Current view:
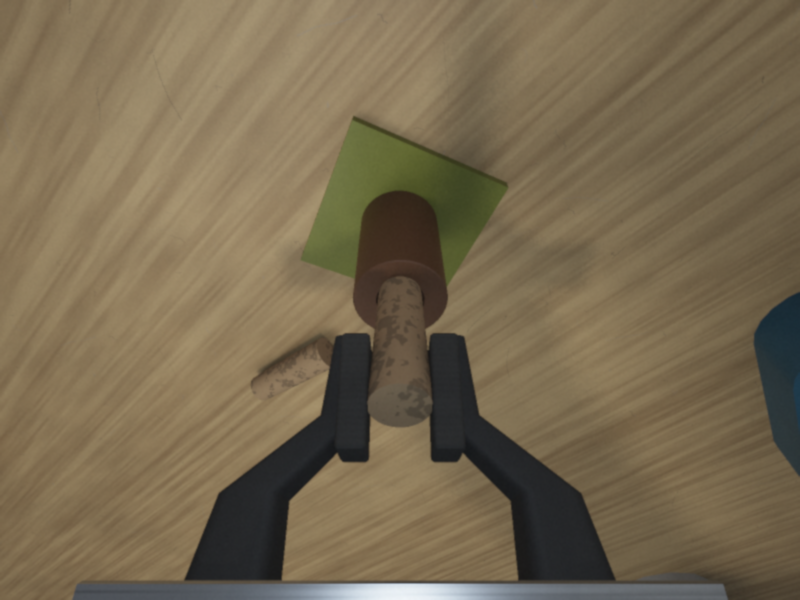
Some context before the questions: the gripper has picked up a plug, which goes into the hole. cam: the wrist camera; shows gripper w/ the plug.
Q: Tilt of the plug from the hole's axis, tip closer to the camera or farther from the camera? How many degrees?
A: Farther, 1 degree
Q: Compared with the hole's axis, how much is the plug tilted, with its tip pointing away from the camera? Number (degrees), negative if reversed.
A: 1
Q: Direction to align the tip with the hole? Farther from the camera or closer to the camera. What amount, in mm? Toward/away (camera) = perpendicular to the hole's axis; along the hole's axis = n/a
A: Farther, 4 mm
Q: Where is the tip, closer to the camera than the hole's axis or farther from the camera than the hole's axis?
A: Closer
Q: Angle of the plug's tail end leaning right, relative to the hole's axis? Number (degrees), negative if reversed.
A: -1
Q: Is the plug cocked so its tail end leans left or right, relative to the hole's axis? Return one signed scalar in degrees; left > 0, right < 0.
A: 1
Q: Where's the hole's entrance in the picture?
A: [400, 300]
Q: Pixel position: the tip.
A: [400, 293]
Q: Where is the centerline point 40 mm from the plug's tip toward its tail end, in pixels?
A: [399, 400]
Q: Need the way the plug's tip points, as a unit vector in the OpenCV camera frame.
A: [0.00, -0.60, 0.80]
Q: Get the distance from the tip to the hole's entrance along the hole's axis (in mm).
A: 2 mm
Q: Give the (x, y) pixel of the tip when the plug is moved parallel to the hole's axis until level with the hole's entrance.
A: [400, 290]
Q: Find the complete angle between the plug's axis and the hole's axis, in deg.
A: 2 degrees
